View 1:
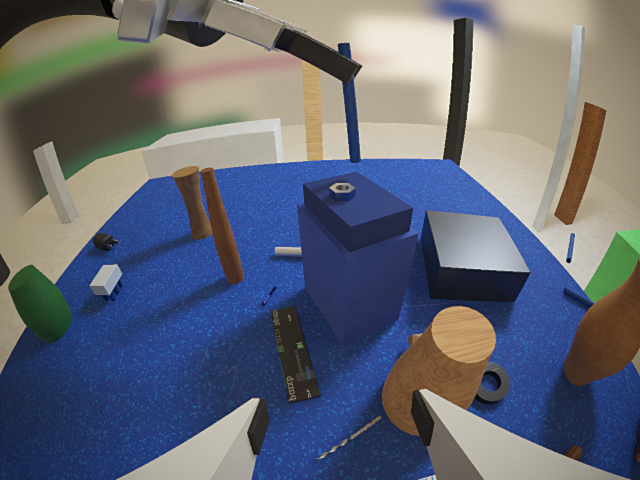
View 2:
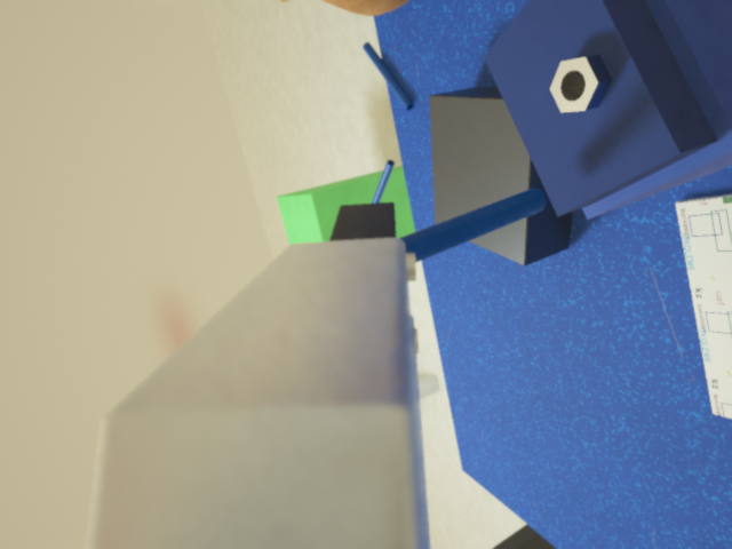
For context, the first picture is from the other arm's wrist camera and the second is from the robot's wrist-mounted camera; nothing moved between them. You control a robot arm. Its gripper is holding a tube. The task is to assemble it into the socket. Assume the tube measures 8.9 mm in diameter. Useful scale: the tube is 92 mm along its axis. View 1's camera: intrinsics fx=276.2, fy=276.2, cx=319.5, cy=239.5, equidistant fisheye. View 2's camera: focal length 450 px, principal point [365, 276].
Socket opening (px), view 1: [342, 187]
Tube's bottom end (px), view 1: [355, 161]
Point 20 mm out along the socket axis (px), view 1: [342, 160]
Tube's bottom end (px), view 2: [535, 200]
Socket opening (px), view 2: [572, 86]
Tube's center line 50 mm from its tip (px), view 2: [429, 241]
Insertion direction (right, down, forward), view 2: [0.87, -0.30, 0.38]
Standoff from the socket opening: 6.6 mm
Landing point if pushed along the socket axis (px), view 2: [548, 196]
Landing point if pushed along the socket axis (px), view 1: [355, 168]
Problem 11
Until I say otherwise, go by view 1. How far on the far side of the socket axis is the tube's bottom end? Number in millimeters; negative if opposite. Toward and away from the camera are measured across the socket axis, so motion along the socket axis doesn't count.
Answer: +36.8
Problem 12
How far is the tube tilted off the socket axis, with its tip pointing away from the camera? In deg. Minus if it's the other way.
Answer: -1
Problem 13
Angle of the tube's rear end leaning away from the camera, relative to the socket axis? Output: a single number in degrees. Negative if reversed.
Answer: +1
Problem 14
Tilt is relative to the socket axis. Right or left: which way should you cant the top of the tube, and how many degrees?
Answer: Right, 5 degrees
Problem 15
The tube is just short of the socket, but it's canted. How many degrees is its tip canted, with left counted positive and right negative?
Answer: -5°
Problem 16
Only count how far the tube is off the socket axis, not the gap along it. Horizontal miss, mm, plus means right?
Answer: 9.3 mm
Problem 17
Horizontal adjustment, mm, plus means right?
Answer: -9.3 mm
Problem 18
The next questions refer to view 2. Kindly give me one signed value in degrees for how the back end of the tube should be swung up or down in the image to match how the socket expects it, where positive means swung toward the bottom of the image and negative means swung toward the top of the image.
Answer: -2°
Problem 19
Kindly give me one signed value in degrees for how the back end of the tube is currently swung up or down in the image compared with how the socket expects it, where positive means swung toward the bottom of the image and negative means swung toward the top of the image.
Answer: +2°
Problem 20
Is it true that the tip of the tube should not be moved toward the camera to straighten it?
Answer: No
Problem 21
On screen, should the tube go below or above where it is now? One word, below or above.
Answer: above
